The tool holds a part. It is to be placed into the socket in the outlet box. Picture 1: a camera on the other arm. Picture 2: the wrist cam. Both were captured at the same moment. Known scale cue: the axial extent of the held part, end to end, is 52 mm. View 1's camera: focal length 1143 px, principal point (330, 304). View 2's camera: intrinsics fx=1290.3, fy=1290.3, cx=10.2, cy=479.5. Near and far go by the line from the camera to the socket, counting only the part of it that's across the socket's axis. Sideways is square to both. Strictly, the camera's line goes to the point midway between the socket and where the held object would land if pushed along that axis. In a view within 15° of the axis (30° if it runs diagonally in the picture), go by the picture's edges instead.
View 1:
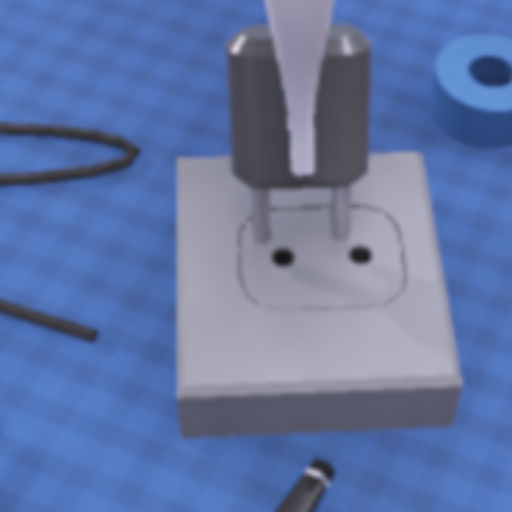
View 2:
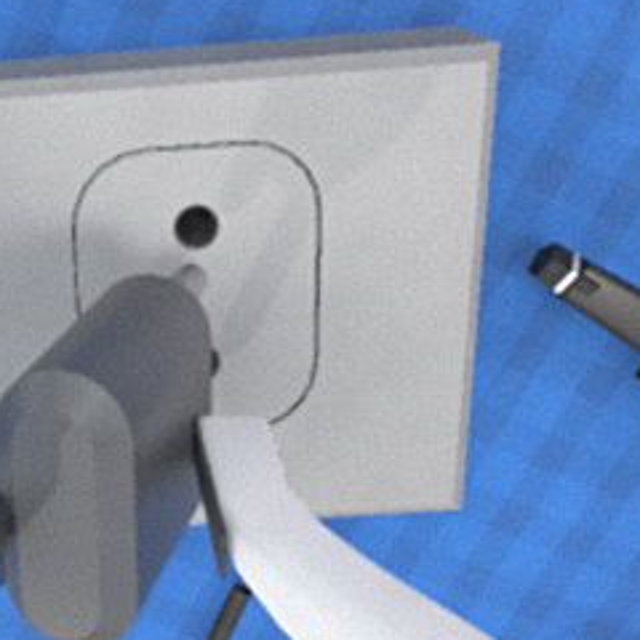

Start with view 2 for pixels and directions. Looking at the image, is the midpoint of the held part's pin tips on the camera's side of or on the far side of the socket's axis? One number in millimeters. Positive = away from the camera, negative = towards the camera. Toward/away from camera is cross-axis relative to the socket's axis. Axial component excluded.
4.6
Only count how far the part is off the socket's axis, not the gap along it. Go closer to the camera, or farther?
Closer.
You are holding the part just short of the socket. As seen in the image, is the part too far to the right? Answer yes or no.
No
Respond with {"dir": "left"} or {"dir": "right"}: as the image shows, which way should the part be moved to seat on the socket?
{"dir": "right"}
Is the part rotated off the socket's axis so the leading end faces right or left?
Right
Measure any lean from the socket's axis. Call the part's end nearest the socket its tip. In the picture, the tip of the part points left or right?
right
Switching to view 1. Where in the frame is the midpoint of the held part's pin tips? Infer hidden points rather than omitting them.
(301, 239)
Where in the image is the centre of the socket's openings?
(321, 256)
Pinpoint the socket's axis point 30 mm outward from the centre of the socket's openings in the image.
(327, 171)
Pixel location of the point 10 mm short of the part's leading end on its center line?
(300, 202)
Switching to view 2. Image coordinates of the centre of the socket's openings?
(197, 297)
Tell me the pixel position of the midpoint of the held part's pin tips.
(192, 347)
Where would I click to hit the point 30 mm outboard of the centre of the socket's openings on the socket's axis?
(227, 378)
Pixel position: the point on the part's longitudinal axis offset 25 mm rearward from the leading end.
(136, 423)
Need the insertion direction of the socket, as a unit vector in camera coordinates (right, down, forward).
[0.02, -0.43, 0.90]
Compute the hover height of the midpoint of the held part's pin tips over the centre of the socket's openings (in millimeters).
5.2
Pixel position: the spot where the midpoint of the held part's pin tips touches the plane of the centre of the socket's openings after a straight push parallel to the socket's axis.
(188, 334)
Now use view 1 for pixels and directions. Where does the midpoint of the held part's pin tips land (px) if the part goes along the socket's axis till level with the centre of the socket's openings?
(300, 252)
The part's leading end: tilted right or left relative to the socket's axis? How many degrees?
3° right
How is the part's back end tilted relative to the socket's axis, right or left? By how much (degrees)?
3° left
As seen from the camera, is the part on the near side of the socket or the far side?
far
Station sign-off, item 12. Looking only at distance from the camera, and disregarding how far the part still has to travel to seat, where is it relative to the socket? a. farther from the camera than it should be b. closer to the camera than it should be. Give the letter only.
a
